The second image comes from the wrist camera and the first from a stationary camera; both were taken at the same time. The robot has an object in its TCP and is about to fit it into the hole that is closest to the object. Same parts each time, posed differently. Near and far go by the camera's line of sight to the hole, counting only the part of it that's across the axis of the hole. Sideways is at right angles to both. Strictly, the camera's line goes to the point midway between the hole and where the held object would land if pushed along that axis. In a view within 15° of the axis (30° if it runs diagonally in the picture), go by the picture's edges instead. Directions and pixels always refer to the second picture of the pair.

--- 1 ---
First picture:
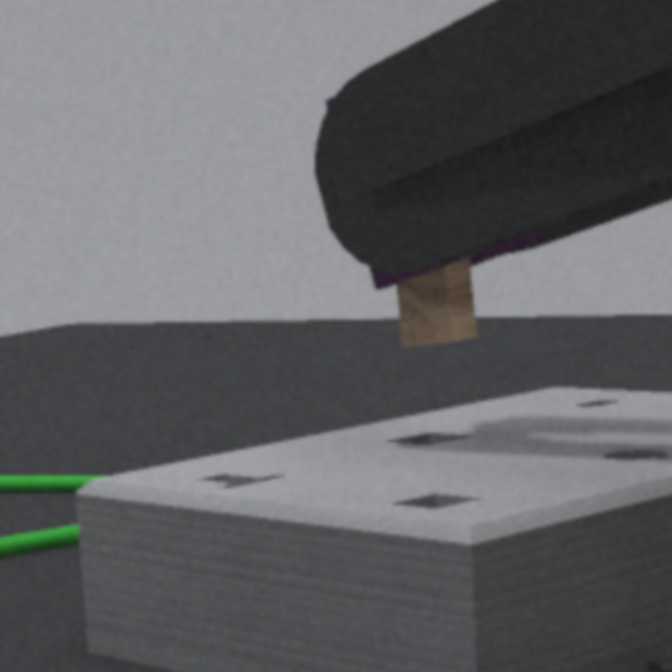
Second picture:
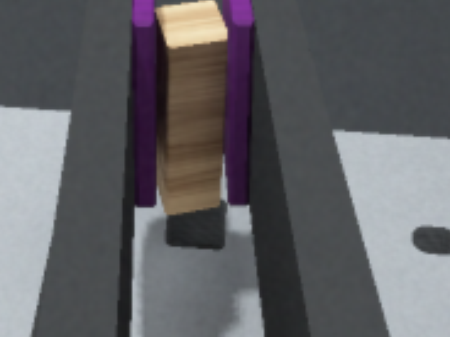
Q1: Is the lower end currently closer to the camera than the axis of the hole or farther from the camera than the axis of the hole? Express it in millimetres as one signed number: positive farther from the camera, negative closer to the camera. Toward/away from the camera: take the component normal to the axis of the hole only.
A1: -3.8
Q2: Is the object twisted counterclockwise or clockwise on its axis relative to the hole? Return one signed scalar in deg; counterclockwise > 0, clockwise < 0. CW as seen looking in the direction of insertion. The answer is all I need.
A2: 18
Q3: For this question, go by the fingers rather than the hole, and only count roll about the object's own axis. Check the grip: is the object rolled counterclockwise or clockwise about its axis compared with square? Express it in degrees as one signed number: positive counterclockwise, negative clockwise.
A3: 12
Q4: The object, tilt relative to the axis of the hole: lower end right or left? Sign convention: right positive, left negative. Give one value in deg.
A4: 0
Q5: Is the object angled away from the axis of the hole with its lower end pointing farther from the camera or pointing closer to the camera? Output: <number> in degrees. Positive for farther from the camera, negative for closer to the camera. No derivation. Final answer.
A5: -5
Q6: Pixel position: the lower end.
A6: (186, 189)
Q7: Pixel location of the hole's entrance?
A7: (196, 222)

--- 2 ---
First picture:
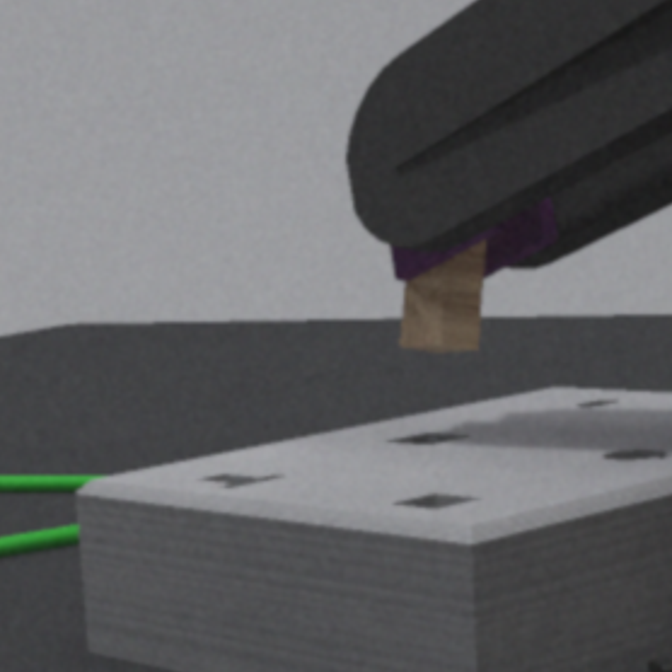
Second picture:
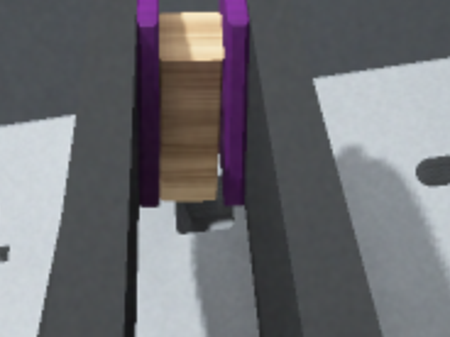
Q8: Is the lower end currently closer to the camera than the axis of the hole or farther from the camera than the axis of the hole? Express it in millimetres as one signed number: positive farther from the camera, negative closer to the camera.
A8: -2.2
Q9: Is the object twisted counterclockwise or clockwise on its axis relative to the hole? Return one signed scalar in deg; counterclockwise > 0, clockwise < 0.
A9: 0
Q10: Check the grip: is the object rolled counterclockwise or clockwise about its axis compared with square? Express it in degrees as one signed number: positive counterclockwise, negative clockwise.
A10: 0
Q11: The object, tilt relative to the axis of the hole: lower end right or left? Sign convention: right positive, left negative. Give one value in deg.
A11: -14
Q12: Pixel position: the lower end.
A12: (188, 176)
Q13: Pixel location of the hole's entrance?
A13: (204, 203)

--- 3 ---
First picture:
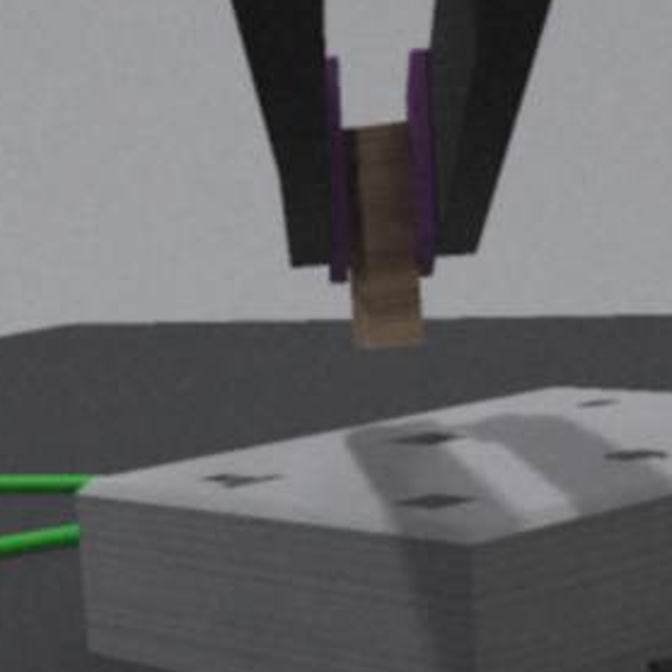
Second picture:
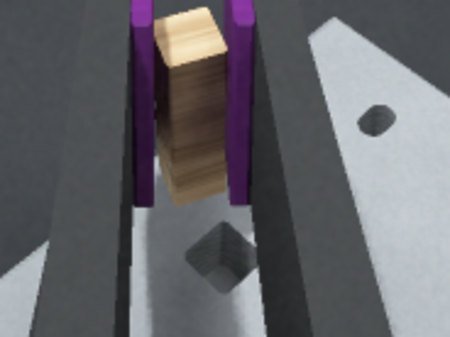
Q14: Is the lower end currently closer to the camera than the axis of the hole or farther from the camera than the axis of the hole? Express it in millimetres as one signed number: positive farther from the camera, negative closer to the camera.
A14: 4.1
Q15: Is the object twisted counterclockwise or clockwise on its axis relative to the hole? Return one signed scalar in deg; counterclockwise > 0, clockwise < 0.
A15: -25
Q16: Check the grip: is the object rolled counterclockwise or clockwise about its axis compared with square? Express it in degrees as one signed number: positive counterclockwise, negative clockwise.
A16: 17
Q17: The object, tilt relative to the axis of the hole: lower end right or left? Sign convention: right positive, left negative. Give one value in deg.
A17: 2
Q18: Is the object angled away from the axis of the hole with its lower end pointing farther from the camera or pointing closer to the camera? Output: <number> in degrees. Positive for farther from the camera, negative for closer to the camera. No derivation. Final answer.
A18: 0
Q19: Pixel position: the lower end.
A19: (192, 176)
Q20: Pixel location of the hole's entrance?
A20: (224, 256)

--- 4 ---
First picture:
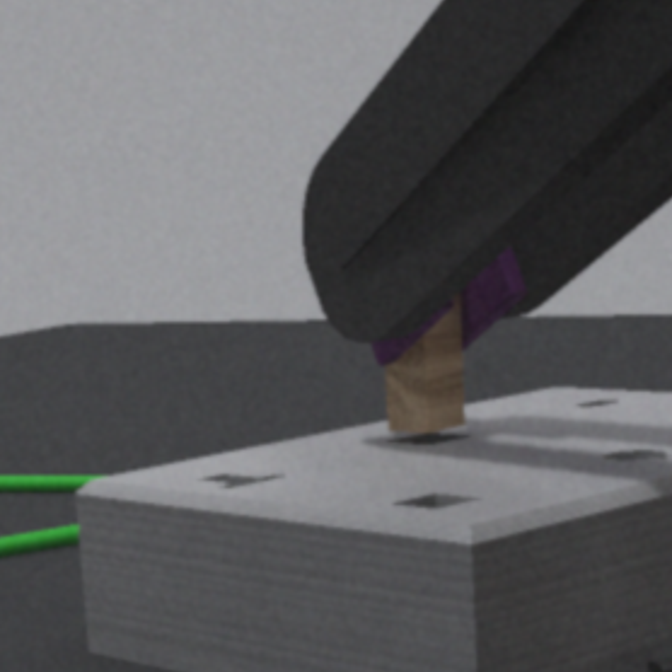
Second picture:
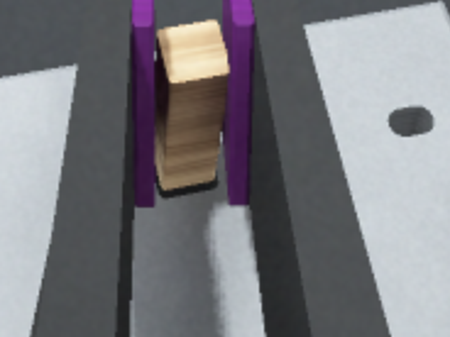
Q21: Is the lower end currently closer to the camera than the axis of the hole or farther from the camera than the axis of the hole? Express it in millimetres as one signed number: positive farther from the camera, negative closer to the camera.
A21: 0.1
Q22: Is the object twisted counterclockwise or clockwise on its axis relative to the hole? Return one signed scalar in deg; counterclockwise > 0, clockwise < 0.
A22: 0
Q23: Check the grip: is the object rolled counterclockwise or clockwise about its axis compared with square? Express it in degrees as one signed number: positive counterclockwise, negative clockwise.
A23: 12
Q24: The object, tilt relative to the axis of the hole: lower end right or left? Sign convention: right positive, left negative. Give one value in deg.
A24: 0
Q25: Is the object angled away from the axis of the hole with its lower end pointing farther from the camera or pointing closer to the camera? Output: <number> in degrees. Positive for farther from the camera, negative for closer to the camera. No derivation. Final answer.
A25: 0
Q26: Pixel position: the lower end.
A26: (182, 160)
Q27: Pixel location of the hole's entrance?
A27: (183, 165)

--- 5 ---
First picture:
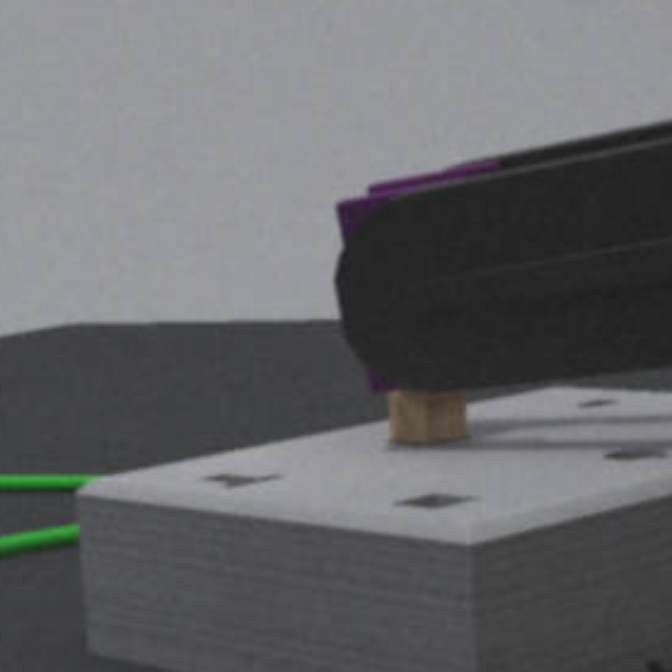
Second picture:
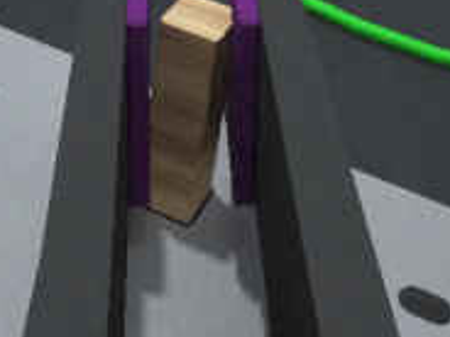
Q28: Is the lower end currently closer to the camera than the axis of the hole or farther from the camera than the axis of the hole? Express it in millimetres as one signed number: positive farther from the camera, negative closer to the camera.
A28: -0.1
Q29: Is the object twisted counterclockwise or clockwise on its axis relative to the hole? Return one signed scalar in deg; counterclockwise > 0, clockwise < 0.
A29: 0
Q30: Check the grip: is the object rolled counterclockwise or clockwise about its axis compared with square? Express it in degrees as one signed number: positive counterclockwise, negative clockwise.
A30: -27
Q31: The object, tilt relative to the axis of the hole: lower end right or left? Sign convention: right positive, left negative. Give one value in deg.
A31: 0
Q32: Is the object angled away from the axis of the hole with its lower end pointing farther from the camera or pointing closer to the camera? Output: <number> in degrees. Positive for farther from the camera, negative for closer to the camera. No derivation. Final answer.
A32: 0
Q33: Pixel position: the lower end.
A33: (174, 194)
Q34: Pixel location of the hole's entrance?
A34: (174, 195)
